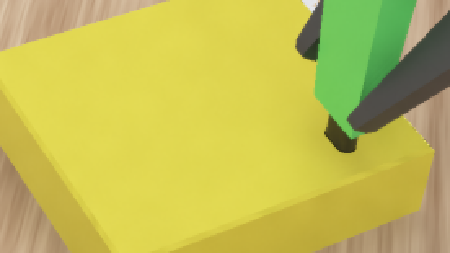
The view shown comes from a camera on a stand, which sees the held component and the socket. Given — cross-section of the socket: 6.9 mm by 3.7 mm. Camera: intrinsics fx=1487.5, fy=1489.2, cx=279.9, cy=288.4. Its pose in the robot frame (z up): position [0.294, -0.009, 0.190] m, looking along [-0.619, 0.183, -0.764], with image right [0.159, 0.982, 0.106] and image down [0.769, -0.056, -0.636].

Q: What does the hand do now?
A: It's lined up and straight, so guide it straight in.
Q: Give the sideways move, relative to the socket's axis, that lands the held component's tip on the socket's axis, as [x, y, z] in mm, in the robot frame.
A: [0.0, 0.0, 0.0]
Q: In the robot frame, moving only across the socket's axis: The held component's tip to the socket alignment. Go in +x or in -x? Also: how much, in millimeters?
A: 0.0 mm
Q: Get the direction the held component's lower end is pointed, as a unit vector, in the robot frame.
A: [0.00, 0.00, -1.00]
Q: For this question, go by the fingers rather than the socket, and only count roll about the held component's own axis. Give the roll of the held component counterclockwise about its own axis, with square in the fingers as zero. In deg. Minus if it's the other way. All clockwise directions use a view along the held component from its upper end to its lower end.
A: 0.0
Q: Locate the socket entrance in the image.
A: (340, 139)
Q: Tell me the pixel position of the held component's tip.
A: (340, 139)
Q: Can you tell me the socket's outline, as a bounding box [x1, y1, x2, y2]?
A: [324, 125, 356, 153]
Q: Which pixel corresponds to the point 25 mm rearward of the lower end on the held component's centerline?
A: (363, 24)
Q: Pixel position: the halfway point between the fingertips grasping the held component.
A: (330, 90)
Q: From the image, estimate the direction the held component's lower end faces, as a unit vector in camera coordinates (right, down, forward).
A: [-0.11, 0.64, 0.76]
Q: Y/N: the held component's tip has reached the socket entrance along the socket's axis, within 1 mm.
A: yes
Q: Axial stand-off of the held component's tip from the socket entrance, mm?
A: 0.2 mm
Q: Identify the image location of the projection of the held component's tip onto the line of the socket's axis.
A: (340, 138)
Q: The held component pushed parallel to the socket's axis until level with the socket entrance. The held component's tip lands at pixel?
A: (340, 139)
